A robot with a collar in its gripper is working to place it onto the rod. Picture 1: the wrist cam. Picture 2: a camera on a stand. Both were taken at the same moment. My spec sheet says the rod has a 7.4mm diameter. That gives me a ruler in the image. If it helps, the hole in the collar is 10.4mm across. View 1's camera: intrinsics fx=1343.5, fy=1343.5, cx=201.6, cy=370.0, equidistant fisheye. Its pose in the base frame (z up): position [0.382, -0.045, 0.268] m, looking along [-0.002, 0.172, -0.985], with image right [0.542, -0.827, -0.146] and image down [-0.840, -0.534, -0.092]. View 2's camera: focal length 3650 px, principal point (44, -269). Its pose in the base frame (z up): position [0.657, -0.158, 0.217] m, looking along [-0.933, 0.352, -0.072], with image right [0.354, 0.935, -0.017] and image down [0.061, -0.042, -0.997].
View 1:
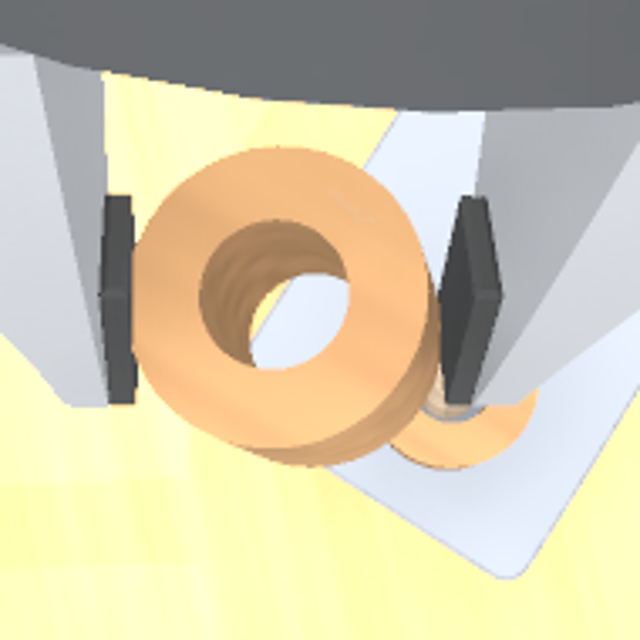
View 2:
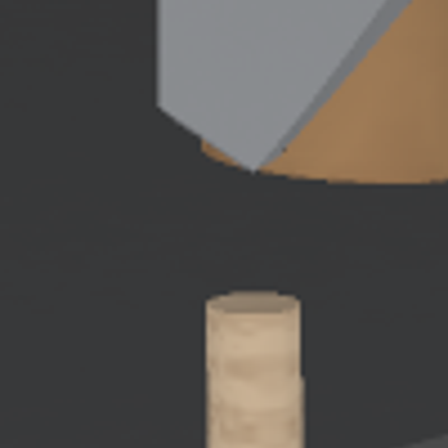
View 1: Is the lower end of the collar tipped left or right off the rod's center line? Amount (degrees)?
5° right

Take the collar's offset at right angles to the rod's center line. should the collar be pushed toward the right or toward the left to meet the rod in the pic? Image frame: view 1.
toward the right

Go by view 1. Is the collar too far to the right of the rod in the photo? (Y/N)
N

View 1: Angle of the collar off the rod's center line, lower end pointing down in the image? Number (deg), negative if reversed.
+3

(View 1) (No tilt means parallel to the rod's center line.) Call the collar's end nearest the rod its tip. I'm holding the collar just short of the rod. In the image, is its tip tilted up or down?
Down

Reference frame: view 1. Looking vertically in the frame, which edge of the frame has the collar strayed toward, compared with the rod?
The bottom edge

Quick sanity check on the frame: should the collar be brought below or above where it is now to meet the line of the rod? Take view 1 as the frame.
Above
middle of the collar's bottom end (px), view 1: (313, 337)
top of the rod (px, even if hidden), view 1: (472, 335)
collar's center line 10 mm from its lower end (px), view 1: (292, 314)
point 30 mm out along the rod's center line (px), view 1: (497, 280)
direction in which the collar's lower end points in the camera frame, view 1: [0.23, 0.14, 0.96]
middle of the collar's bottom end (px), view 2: (330, 162)
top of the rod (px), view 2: (253, 303)
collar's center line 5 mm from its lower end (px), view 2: (335, 101)
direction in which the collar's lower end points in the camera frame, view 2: [-0.08, 1.00, 0.03]
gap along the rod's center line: 0.90 cm
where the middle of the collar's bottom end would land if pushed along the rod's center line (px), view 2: (331, 270)
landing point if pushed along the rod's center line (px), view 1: (319, 349)
